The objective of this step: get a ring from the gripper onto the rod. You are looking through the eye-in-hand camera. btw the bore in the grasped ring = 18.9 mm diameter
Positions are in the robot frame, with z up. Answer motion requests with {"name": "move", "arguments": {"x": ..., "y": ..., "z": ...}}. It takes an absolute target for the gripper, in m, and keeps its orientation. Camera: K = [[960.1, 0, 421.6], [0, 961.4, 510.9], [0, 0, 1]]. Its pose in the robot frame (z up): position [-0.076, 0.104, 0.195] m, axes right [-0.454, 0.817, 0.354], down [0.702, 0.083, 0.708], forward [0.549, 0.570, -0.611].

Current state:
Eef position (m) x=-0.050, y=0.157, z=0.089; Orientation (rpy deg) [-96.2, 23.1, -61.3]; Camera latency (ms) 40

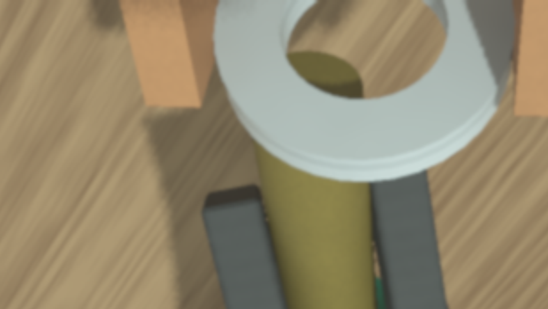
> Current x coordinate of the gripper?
-0.050 m
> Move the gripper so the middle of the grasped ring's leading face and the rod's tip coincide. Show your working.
Now at x=-0.050, y=0.157, z=0.089
Move by x=0.008, y=-0.004, z=-0.004
x: -0.050 + 0.008 = -0.042
y: 0.157 - 0.004 = 0.153
z: 0.089 - 0.004 = 0.085
=> {"name": "move", "arguments": {"x": -0.042, "y": 0.153, "z": 0.085}}
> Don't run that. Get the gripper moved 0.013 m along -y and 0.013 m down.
{"name": "move", "arguments": {"x": -0.050, "y": 0.144, "z": 0.076}}
